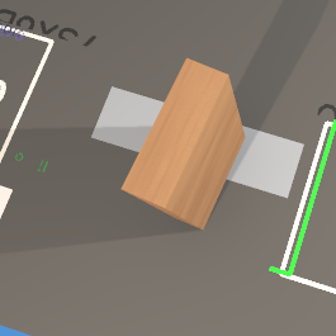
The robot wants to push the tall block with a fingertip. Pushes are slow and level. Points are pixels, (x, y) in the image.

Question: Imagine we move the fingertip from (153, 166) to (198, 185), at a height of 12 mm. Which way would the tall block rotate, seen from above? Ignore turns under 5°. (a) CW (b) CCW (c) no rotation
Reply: b
